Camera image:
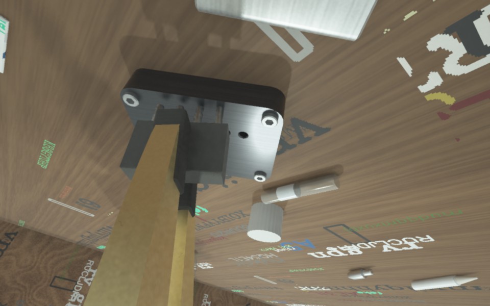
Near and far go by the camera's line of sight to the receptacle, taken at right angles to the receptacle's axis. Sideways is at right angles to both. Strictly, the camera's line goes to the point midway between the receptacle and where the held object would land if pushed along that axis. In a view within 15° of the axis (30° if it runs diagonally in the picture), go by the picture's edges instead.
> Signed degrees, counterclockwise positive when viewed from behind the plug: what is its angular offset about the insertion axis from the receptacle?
+3
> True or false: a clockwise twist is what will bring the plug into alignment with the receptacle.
True
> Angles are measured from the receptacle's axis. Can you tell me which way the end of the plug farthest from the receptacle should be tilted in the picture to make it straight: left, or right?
Left
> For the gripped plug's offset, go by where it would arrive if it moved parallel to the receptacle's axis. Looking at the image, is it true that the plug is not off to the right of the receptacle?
Yes
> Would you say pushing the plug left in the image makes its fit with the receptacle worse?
Yes
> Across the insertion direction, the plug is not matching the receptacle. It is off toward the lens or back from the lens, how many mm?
Toward the lens, 10.0 mm.
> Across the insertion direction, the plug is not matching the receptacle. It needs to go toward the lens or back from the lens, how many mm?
Back from the lens, 10.0 mm.
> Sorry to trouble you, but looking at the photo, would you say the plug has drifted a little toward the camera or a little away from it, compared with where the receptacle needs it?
toward
